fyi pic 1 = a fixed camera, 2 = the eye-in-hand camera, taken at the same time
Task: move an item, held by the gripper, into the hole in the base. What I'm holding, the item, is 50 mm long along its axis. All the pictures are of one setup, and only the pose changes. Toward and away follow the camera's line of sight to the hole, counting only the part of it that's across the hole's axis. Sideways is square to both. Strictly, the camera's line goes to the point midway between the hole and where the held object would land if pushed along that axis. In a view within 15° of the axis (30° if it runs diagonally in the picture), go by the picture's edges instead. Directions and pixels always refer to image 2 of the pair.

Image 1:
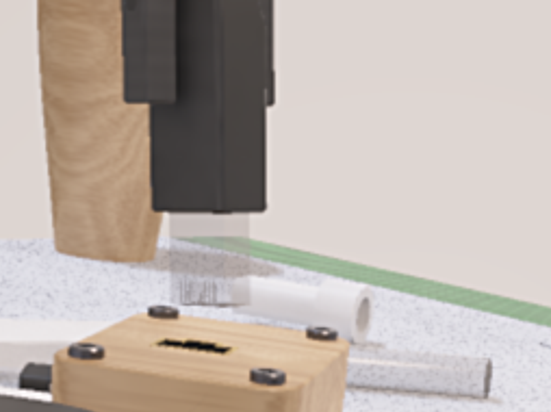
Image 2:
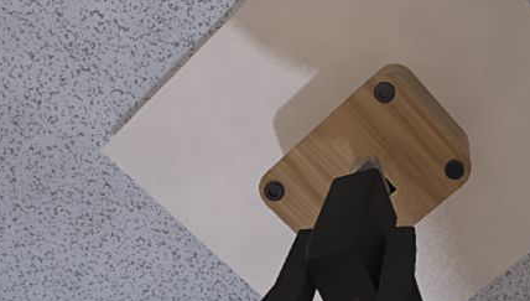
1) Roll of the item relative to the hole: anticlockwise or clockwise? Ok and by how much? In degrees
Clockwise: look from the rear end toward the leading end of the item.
clockwise, 25 deg
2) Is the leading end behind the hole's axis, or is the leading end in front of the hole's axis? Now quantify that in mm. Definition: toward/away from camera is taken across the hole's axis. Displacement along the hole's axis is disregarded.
in front, 4.4 mm
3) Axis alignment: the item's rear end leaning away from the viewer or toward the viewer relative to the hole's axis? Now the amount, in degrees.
away, 6 deg
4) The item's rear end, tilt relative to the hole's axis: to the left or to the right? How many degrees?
right, 5 deg

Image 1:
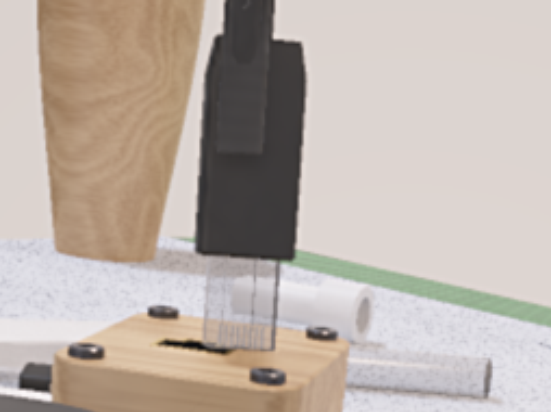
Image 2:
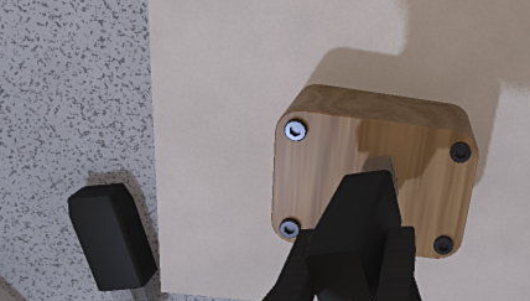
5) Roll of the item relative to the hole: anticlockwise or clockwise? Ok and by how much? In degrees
anticlockwise, 19 deg
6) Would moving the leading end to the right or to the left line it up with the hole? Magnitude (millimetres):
left, 0.2 mm
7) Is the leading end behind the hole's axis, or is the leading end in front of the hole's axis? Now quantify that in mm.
in front, 7.6 mm
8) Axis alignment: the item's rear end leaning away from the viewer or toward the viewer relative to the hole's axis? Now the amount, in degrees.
away, 3 deg
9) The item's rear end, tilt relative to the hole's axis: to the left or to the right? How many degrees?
left, 6 deg
